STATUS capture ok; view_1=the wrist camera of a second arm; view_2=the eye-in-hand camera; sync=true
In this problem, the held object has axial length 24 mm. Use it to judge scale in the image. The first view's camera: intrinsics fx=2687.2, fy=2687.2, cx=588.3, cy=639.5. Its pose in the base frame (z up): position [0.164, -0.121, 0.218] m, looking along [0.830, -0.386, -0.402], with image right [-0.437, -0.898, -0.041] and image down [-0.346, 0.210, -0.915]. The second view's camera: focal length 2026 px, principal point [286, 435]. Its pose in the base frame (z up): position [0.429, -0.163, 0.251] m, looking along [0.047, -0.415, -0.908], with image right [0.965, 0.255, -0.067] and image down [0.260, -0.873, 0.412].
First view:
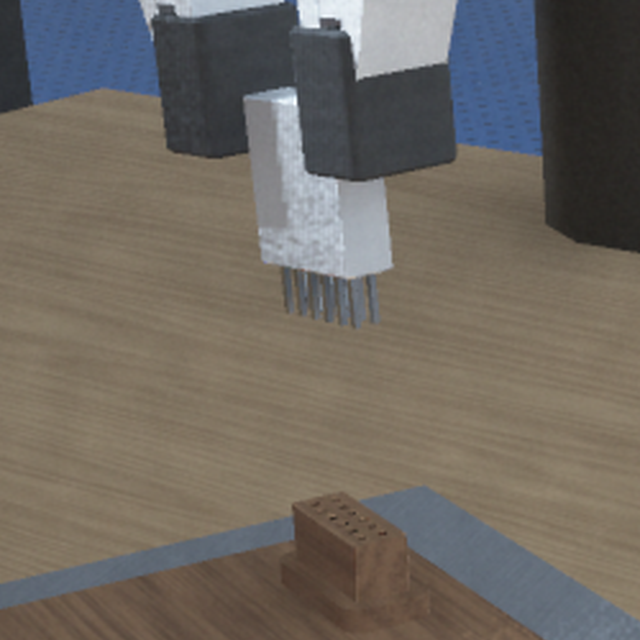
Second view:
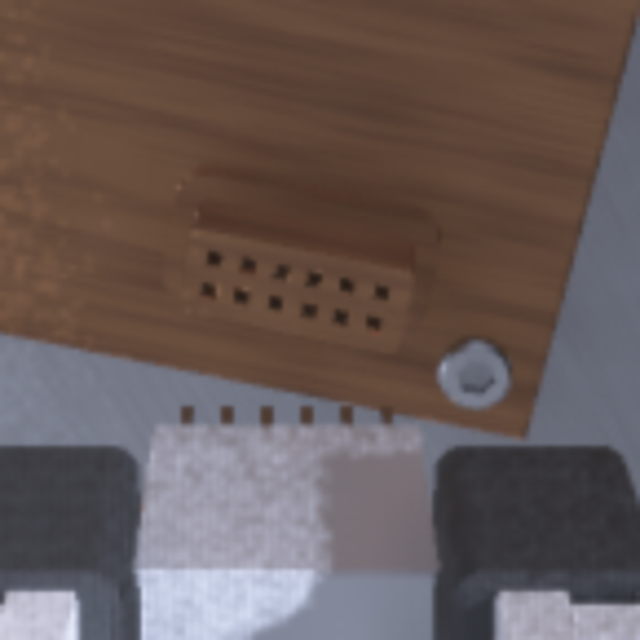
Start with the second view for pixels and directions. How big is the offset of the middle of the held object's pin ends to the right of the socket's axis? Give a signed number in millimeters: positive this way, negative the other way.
+1.0
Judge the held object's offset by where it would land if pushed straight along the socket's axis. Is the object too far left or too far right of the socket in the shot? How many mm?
Right, 1.0 mm
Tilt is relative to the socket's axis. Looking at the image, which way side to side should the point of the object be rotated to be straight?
Right
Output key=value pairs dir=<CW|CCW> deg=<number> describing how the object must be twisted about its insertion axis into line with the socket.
dir=CW deg=11
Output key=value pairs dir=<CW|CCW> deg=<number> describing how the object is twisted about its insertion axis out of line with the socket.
dir=CCW deg=11
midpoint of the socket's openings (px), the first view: [348, 518]
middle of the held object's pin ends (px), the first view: [332, 317]
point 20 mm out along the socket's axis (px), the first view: [334, 349]
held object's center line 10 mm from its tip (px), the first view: [322, 228]
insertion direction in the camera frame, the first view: [0.04, 0.91, 0.40]
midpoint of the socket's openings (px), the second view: [295, 291]
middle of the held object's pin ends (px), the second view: [286, 428]
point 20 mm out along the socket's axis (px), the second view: [276, 397]
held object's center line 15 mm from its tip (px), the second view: [286, 538]
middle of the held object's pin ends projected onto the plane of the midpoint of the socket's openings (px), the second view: [307, 301]
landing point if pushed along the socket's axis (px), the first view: [348, 514]
